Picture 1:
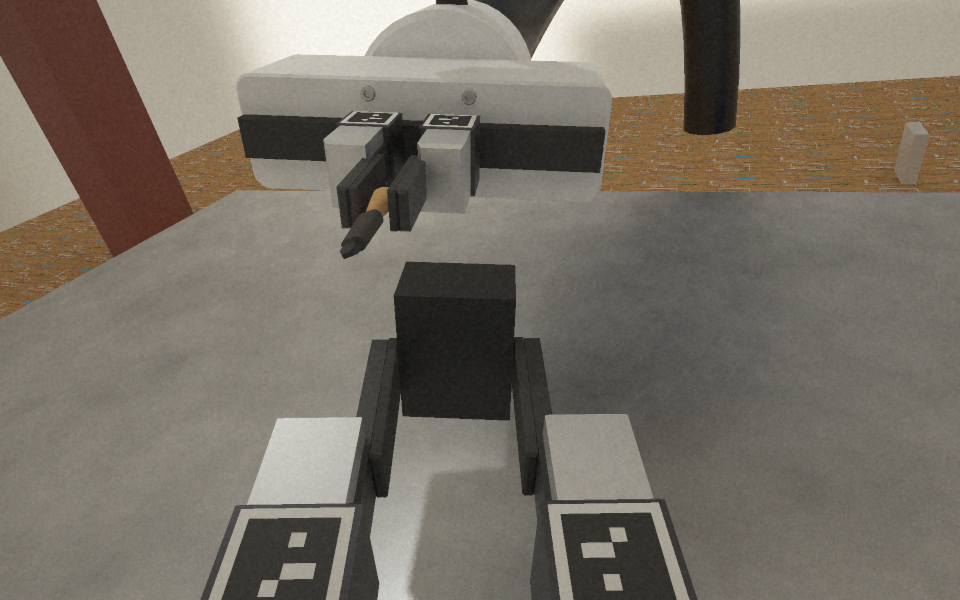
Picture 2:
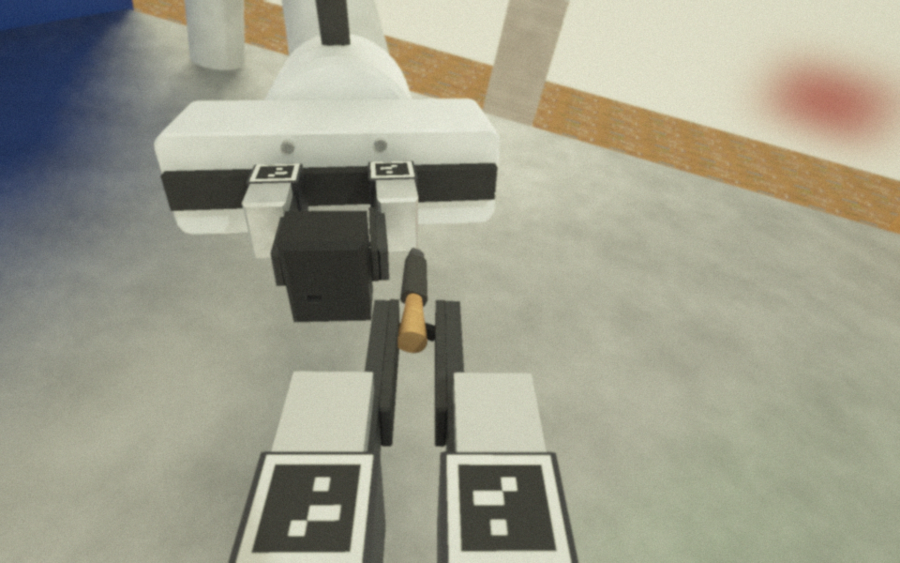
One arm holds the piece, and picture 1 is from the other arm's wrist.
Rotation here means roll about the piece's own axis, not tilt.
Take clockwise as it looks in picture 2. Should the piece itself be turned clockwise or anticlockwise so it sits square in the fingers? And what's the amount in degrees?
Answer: Anticlockwise, 23.0 deg

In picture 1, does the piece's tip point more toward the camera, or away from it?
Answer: Toward
